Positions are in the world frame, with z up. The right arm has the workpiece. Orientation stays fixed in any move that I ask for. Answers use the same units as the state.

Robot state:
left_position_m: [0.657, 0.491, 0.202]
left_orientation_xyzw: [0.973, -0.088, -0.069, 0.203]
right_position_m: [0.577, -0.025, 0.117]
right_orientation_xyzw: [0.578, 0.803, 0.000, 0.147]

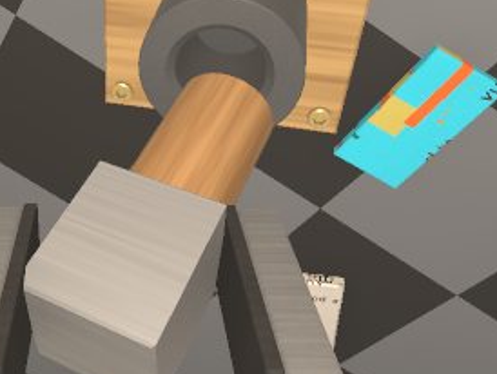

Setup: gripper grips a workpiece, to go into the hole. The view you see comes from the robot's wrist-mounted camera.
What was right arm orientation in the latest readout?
[0.578, 0.803, 0.000, 0.147]
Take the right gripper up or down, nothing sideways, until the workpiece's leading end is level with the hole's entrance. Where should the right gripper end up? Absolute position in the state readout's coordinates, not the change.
[0.577, -0.025, 0.106]
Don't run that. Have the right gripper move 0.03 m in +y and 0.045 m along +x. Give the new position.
[0.622, 0.005, 0.117]
